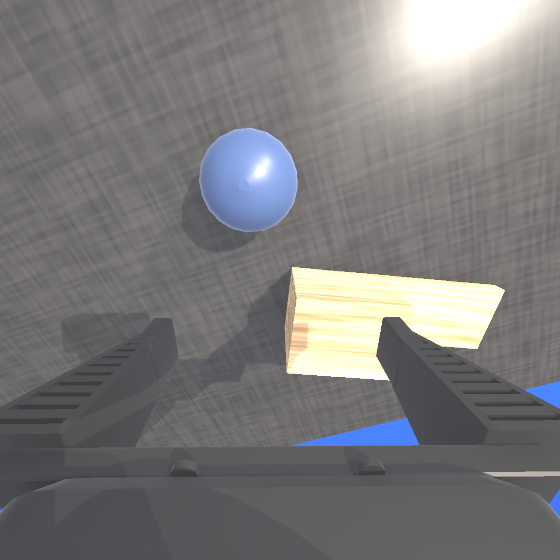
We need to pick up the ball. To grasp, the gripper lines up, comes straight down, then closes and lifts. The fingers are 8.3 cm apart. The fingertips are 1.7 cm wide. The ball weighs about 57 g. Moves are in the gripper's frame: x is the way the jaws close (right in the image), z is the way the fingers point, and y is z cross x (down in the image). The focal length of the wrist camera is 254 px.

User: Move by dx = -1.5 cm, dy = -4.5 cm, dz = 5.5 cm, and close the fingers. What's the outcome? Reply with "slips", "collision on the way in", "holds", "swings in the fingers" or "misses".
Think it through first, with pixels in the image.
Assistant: Open fingertips: (172, 208) and (326, 208)
Their height above the table: 4.7 cm
Way in: clear.
The fingers overlap it by 0.9 cm from their tips.
They meet a corner or a slope.
That's too steep for friction to hold.
Answer: slips

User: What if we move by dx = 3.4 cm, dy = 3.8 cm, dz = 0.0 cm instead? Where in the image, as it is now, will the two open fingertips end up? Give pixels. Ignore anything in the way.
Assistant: (261, 406) and (439, 405)

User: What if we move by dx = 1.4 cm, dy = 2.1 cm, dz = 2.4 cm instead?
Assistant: (226, 344) and (383, 343)

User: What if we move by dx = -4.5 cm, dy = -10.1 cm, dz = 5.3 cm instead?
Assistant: (83, 78) and (268, 79)

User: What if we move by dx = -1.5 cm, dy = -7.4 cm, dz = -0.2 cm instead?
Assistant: (84, 130) and (368, 131)
